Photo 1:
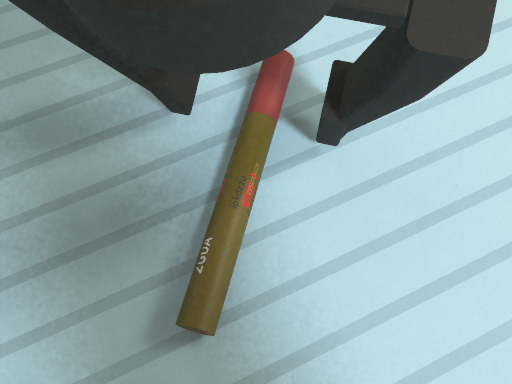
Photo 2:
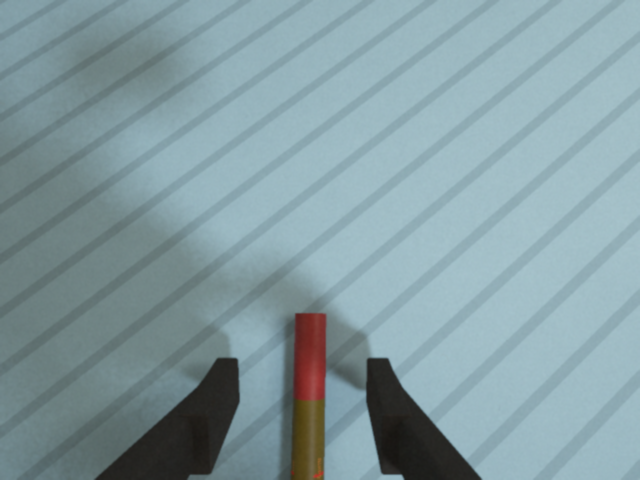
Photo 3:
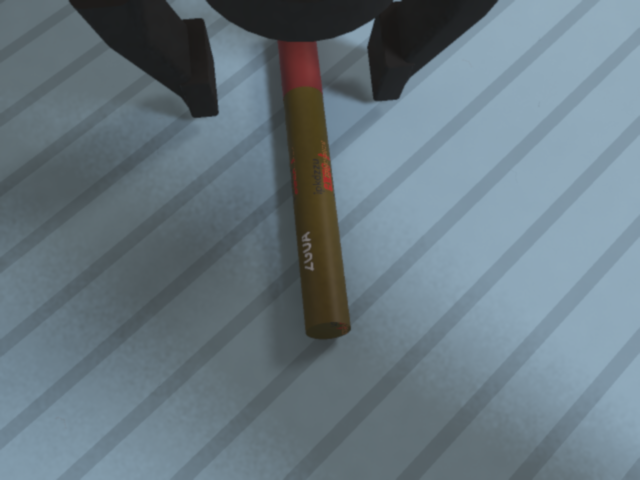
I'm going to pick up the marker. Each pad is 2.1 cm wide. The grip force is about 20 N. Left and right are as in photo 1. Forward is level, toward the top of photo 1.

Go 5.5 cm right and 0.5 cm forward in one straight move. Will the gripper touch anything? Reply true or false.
true
